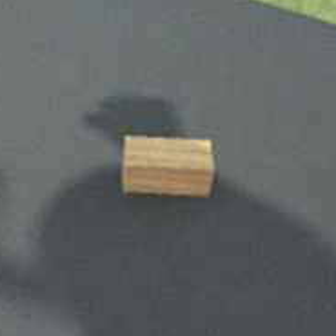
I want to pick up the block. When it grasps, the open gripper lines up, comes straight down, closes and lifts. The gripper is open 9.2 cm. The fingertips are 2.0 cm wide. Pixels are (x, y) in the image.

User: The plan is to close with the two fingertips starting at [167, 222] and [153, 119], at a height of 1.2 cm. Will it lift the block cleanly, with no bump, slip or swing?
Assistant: Yes.
